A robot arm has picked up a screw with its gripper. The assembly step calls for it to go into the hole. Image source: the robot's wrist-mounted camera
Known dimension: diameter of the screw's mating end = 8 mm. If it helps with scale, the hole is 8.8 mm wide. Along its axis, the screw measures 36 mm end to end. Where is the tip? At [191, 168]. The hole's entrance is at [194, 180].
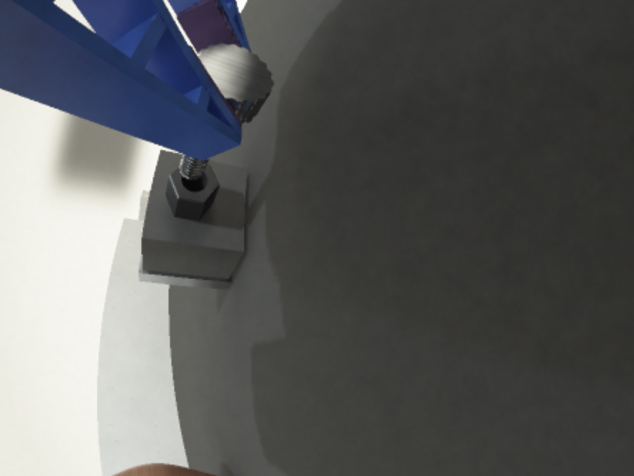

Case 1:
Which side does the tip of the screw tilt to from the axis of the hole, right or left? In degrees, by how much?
left, 3 deg
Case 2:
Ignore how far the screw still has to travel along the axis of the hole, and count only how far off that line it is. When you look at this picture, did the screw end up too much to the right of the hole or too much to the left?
left
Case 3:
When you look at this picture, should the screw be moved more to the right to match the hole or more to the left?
right
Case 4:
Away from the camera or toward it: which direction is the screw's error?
Toward the camera.
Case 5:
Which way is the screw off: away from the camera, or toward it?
toward
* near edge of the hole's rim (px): [191, 191]
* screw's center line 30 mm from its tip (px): [225, 90]
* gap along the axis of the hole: 7.7 mm
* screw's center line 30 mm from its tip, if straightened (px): [220, 87]
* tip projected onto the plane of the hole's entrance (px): [187, 184]
